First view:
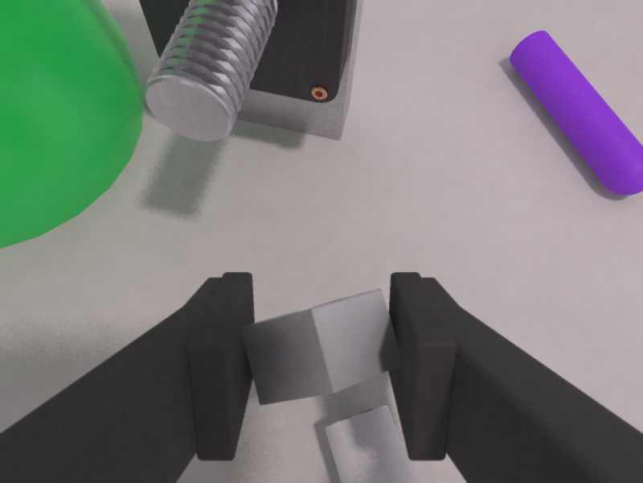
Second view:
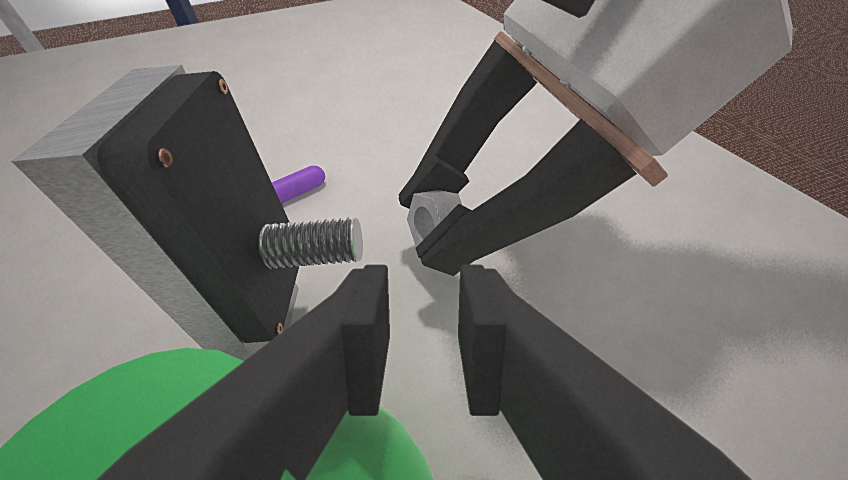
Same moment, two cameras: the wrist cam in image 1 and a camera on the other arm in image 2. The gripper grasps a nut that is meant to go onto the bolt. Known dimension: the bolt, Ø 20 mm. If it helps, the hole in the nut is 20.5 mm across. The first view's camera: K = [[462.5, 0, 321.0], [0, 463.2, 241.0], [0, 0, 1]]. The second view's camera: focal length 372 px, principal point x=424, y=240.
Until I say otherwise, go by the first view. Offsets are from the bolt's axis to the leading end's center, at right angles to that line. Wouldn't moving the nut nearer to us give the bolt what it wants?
Yes
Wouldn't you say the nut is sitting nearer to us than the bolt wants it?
No
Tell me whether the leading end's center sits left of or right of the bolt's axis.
right
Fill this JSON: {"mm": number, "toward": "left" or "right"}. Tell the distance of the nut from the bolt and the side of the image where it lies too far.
{"mm": 40.3, "toward": "right"}
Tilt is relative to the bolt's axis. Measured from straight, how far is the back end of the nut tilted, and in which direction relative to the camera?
12°, away from the camera
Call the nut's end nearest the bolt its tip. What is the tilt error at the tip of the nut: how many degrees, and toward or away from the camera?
12° toward the camera
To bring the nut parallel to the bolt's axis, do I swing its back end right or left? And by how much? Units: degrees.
left, 32°
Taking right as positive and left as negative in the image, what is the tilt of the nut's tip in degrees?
-32°
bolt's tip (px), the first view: x=187, y=113
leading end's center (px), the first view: x=311, y=307
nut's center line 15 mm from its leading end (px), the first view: x=328, y=369
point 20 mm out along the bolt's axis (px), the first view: x=152, y=189
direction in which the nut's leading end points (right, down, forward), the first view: [-0.27, -0.96, 0.12]
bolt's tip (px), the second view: x=358, y=239
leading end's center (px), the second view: x=423, y=225
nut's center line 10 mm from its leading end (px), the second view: x=438, y=221
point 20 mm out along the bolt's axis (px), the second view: x=404, y=235
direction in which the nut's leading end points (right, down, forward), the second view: [-0.83, 0.20, -0.52]
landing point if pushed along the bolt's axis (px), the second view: x=374, y=229
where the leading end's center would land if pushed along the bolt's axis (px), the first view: x=335, y=210
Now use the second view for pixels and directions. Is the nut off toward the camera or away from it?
away
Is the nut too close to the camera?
No.
